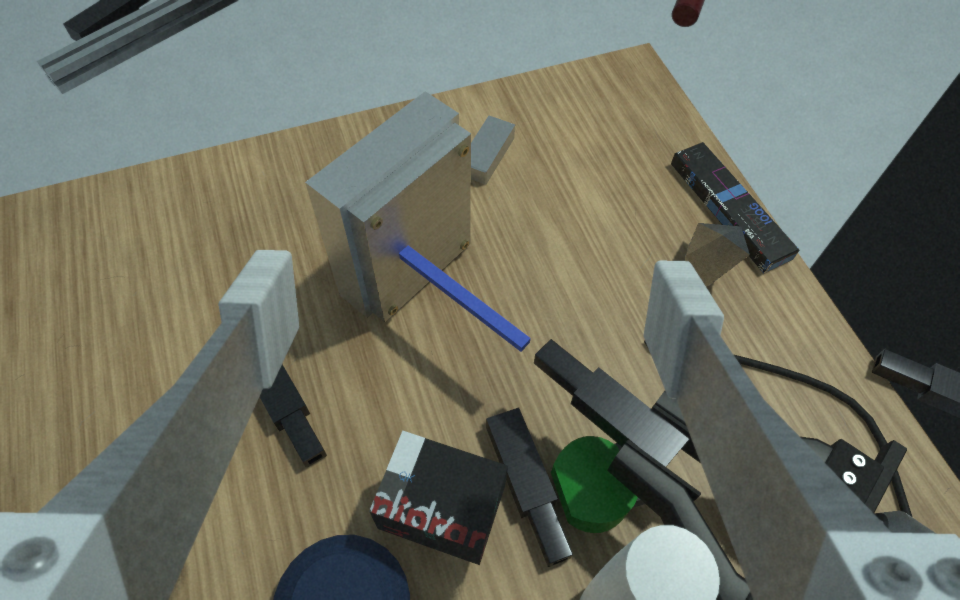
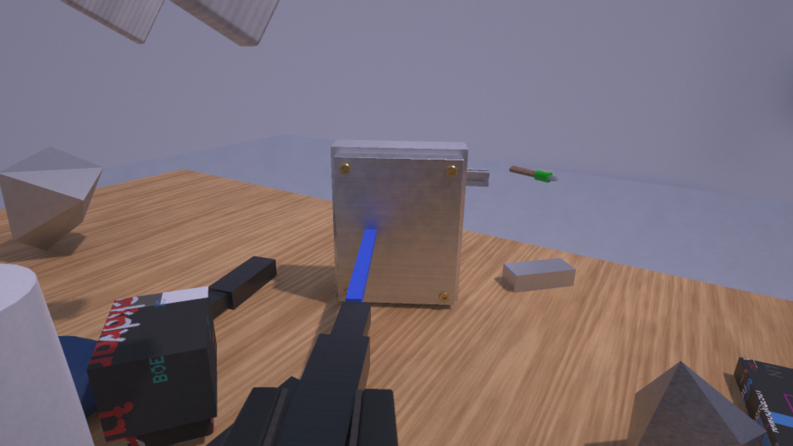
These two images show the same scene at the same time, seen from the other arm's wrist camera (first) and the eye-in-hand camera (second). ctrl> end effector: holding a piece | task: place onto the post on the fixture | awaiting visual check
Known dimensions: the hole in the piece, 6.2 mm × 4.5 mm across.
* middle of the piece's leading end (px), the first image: [542, 350]
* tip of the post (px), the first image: [525, 345]
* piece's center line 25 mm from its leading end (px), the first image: [590, 390]
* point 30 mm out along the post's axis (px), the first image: [585, 390]
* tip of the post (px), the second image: [353, 303]
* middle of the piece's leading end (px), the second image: [356, 312]
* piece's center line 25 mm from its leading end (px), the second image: [343, 356]
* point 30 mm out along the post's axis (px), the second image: [340, 355]
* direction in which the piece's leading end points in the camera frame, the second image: [0.08, -0.34, 0.94]
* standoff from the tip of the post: 6.7 mm
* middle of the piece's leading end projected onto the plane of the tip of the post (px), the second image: [358, 302]
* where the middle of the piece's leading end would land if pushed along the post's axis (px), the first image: [529, 341]
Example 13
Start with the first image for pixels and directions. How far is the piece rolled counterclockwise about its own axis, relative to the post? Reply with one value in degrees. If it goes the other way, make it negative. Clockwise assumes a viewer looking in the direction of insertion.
0
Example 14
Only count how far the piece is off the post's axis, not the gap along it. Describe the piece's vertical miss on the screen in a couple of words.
Too far up
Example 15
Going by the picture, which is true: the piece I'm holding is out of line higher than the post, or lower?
higher
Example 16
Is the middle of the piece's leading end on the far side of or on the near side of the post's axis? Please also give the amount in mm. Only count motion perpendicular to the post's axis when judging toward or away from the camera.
far side, 0.2 mm
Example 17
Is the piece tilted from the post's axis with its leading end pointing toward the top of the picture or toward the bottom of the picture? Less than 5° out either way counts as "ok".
ok
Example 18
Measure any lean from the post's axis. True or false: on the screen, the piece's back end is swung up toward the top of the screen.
False
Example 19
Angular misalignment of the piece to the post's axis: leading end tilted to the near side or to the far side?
far side
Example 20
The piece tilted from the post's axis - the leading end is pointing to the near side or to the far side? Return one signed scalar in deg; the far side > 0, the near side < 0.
2
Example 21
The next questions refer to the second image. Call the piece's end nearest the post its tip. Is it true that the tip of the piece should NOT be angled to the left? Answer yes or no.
no
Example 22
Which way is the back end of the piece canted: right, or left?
It's canted left.
